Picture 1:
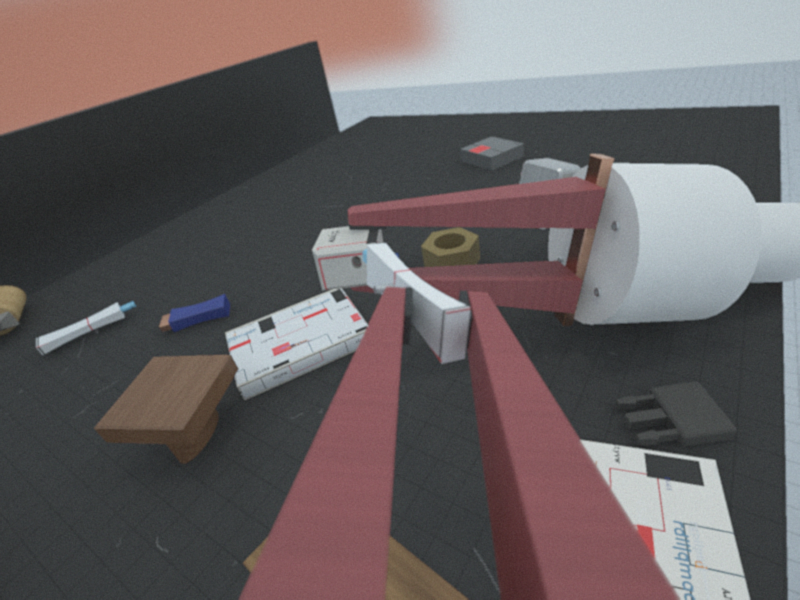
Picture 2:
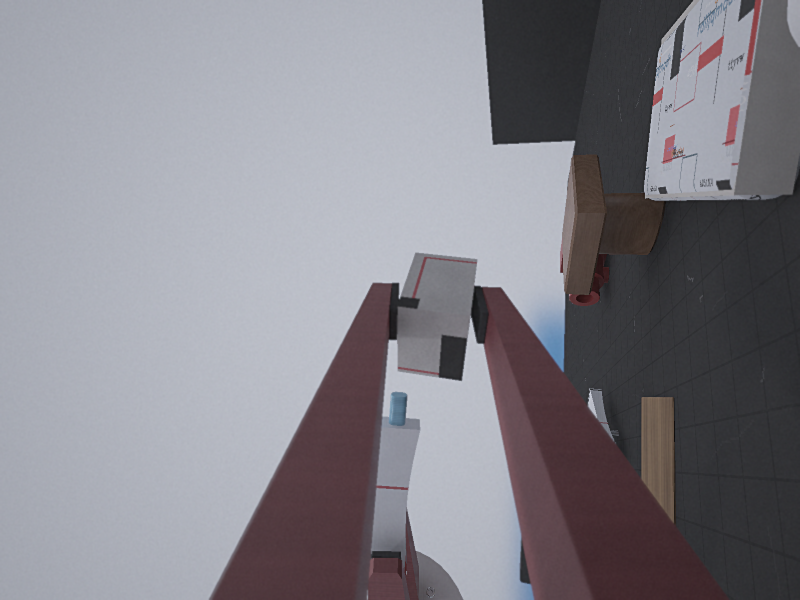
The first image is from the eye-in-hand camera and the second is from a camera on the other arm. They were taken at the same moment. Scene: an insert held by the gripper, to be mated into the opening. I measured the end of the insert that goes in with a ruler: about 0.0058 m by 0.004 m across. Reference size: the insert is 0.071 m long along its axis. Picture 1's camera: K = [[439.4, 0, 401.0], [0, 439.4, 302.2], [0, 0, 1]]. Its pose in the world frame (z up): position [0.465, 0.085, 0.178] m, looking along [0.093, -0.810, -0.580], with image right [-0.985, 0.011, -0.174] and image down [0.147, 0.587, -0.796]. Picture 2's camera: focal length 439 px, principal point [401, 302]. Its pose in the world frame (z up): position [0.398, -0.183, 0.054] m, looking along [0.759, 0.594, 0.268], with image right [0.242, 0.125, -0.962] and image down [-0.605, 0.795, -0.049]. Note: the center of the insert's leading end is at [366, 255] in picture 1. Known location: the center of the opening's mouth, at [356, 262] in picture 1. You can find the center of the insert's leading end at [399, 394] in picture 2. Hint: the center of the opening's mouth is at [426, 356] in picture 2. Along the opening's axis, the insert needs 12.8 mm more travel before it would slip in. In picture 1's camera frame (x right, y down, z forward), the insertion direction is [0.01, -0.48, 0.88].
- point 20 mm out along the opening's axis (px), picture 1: [351, 282]
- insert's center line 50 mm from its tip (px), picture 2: [389, 519]
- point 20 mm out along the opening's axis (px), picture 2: [424, 396]
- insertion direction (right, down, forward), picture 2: [0.00, -0.78, -0.62]
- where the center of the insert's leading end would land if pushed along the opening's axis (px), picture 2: [399, 368]
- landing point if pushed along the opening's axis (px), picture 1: [369, 244]

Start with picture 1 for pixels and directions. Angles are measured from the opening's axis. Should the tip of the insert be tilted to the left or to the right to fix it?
The tip should be tilted to the right.

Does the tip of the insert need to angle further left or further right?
Further right

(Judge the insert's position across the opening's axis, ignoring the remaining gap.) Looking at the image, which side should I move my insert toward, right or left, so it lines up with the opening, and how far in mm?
Left, 3.5 mm

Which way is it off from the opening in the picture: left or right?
Right

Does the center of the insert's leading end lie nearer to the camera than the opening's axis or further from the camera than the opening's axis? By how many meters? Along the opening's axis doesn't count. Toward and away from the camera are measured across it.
nearer, 0.0098 m

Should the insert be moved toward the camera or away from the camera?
away from the camera

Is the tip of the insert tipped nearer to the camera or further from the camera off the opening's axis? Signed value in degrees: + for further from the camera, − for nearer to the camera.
9.4

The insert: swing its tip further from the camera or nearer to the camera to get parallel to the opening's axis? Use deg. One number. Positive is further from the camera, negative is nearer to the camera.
-9.4
